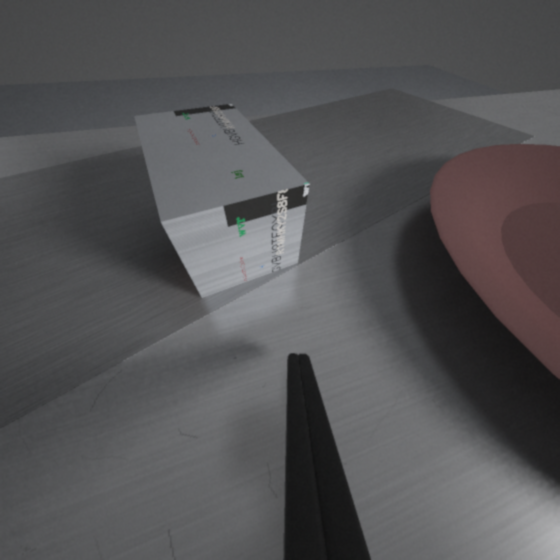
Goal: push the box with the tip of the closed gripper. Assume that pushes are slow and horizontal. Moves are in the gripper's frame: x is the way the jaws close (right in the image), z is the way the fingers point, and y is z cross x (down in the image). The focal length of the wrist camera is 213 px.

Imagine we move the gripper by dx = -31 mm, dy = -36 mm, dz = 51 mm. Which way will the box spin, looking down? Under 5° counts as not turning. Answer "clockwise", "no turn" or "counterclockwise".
no turn
